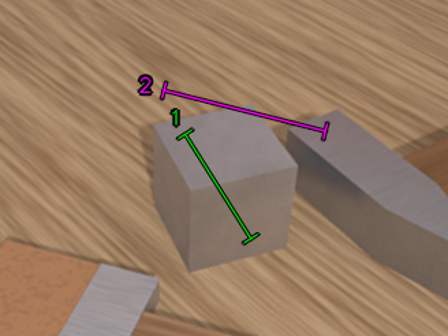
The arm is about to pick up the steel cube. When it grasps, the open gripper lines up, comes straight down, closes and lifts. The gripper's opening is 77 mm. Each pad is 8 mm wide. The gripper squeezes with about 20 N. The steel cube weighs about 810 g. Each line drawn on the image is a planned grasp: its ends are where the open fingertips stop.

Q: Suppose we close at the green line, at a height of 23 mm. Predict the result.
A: It's held firmly, and lifts cleanly.
